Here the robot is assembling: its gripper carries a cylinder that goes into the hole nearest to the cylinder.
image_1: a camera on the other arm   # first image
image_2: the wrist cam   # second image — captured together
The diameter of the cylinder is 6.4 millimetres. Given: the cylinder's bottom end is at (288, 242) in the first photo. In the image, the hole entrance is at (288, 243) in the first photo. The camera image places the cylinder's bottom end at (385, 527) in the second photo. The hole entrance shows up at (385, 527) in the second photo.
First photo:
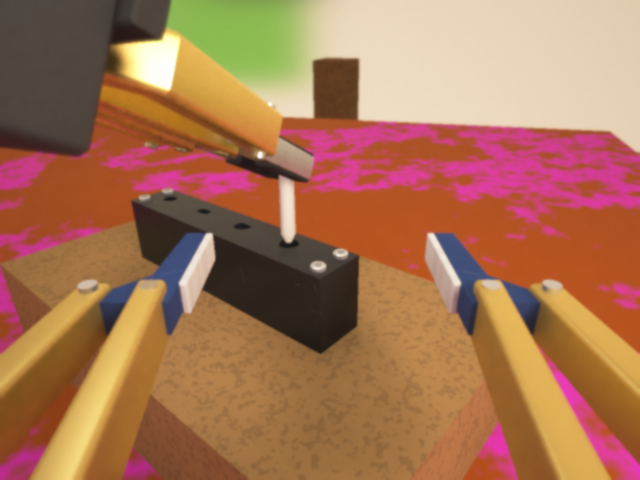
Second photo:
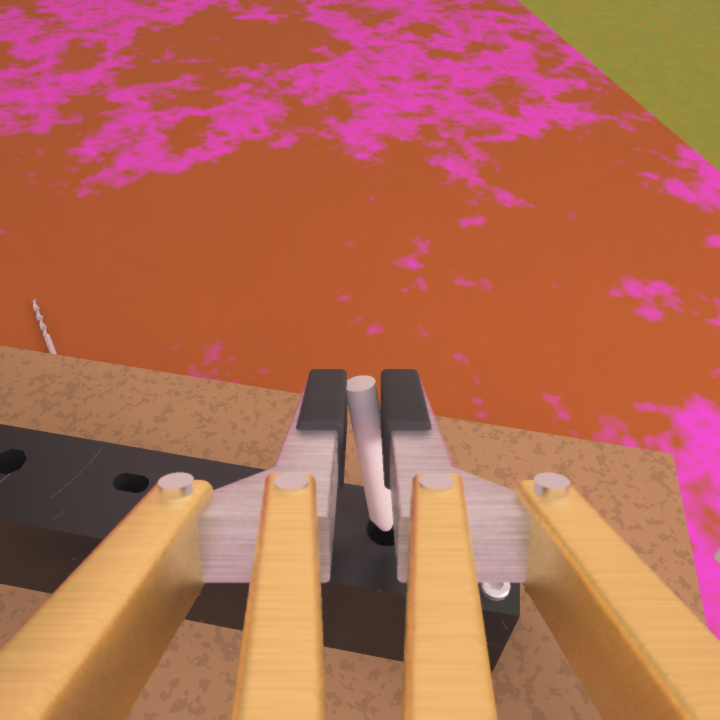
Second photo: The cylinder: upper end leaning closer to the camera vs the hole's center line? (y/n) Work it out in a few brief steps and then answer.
Tip at (385, 527)
30 mm back along its center line: (365, 417)
If it were straight, that would be at (396, 446)
The difference has a component of 30.5 px farther from the camera
At about 3.87 px/mm, that's 30.5 / 3.87 = 7.9 mm
Its upper end leans asin(7.9 / 30) = 15° that way, so its tip points closer to the camera
=> No
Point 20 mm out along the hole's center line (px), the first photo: (286, 200)
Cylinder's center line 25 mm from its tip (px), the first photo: (286, 184)
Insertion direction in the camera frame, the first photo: [0.01, 0.91, 0.42]
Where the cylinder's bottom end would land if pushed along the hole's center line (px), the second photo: (385, 528)
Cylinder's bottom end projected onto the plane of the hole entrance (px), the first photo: (288, 243)
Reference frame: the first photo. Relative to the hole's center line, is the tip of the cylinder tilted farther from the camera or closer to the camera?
Closer
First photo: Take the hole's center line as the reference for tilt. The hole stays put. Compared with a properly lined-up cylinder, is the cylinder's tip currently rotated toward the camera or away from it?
The tip is rotated 21° toward the camera.
